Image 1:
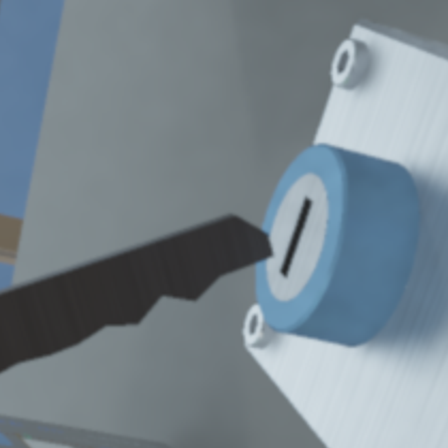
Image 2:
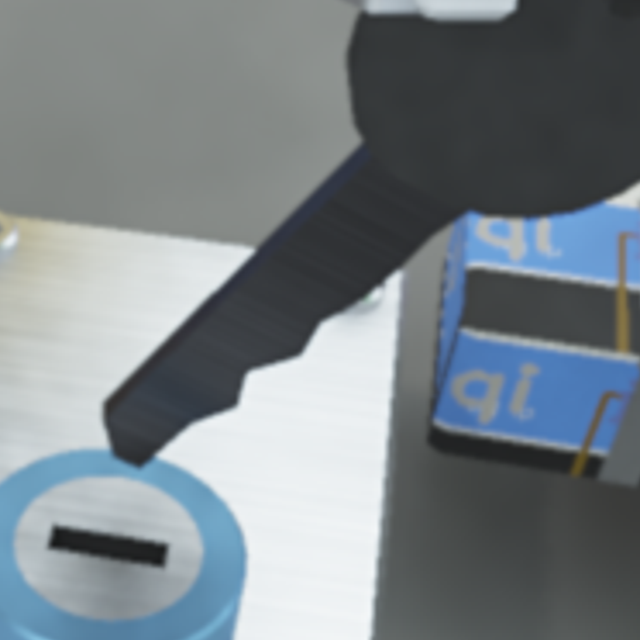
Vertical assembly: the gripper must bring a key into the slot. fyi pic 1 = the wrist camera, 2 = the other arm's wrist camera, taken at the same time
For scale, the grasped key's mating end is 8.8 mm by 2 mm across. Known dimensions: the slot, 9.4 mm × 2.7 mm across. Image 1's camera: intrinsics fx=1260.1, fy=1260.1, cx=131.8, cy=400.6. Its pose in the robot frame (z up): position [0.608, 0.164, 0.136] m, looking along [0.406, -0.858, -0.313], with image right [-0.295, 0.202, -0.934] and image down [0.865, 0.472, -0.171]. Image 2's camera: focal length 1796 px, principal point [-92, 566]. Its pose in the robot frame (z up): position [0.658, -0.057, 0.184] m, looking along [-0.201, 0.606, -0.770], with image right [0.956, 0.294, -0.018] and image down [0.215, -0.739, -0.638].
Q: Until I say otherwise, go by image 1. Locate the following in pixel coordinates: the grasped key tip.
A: [268, 243]

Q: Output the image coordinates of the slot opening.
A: [296, 237]

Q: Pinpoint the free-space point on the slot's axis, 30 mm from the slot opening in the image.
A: [46, 178]

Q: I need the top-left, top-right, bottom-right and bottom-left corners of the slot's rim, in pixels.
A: [305, 195], [313, 201], [286, 279], [279, 272]

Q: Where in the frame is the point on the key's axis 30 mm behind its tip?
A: [9, 331]

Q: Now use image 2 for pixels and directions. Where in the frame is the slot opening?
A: [108, 546]

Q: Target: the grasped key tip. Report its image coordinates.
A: [126, 453]

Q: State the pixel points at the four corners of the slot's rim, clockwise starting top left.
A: [52, 524], [169, 543], [165, 569], [46, 549]

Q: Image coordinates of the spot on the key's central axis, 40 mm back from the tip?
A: [496, 105]

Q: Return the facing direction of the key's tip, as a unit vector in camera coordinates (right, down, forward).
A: [-0.49, 0.50, 0.72]

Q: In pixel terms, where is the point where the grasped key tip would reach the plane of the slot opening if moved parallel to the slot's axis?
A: [121, 498]

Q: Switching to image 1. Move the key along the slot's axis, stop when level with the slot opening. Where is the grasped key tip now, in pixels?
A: [311, 253]

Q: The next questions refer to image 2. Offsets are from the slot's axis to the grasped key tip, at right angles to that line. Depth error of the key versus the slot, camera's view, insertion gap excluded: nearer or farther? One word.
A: farther

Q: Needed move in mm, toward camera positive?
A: 5.2 mm

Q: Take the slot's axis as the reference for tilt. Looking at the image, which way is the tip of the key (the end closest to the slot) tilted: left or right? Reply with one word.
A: left

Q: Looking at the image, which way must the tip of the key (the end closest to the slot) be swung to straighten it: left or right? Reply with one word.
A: right

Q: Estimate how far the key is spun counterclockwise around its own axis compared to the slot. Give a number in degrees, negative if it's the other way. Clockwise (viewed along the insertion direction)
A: 10

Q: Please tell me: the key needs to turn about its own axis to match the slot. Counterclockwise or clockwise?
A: Clockwise
